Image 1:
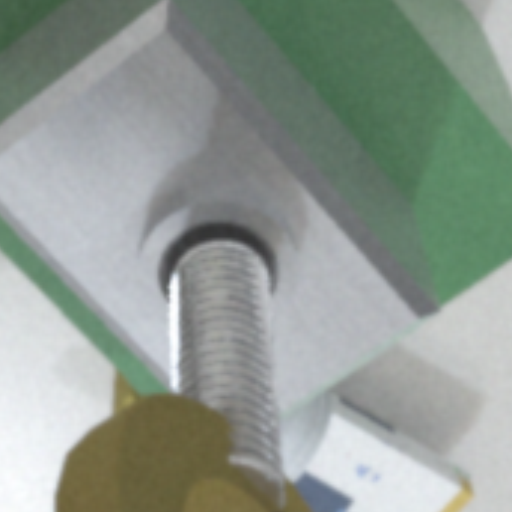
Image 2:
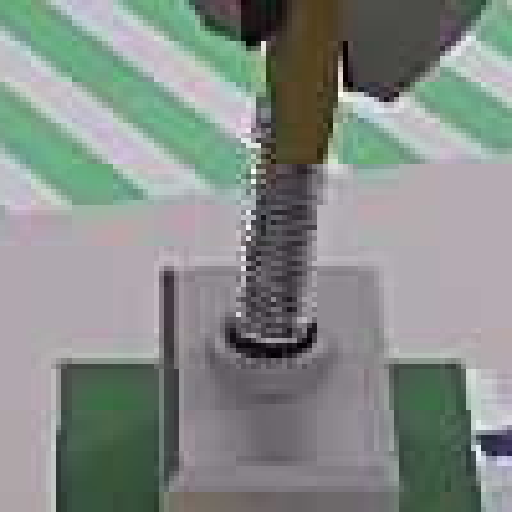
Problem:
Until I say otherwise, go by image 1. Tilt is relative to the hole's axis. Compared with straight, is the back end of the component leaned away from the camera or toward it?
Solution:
Away from the camera
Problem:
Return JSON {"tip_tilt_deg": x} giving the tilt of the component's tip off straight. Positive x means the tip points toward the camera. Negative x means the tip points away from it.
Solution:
{"tip_tilt_deg": 7}
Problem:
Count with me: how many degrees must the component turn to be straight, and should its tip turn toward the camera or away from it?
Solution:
7 degrees, away from the camera.
